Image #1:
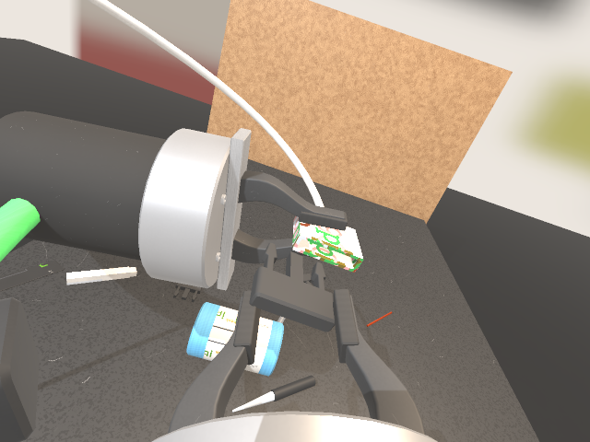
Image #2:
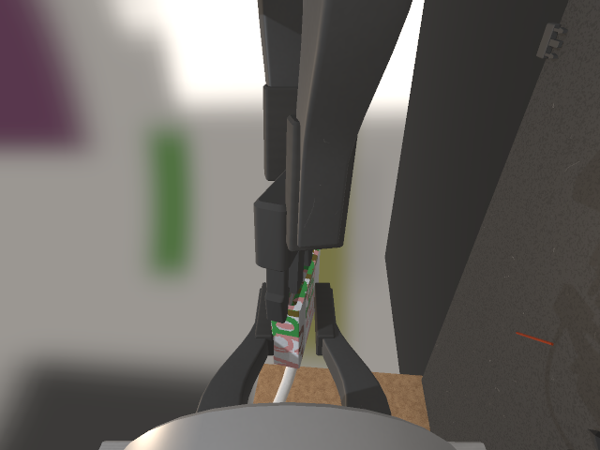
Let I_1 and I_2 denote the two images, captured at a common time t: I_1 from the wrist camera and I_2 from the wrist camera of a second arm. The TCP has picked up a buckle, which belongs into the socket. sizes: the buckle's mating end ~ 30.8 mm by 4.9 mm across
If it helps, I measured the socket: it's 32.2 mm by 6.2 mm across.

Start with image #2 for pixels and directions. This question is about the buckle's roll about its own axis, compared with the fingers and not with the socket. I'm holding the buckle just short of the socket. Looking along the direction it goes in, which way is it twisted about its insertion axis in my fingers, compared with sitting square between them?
Clockwise
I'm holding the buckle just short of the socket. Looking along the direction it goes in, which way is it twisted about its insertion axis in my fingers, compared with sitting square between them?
Clockwise
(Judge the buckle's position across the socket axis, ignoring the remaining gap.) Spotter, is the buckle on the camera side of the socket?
Yes
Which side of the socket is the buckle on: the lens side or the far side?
the lens side
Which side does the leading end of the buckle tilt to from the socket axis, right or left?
Left
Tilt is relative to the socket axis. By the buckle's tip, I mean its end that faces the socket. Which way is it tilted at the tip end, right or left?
left
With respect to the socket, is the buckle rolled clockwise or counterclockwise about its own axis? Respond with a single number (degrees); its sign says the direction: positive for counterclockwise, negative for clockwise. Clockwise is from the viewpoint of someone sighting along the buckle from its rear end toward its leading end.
-3
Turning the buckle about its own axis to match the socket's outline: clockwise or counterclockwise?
Counterclockwise
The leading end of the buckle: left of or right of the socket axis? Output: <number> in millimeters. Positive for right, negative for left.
-2
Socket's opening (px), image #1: (328, 254)
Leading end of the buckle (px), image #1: (294, 256)
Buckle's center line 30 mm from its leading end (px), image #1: (294, 305)
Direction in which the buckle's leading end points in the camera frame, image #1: [0.01, -0.54, 0.84]
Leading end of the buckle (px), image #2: (291, 286)
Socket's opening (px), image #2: (298, 271)
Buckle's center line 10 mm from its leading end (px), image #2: (292, 258)
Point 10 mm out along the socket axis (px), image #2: (298, 248)
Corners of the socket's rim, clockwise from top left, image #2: (300, 245), (315, 247), (295, 306), (276, 303)
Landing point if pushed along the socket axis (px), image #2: (291, 309)
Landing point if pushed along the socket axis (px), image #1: (294, 245)
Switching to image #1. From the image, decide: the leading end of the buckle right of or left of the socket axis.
Left
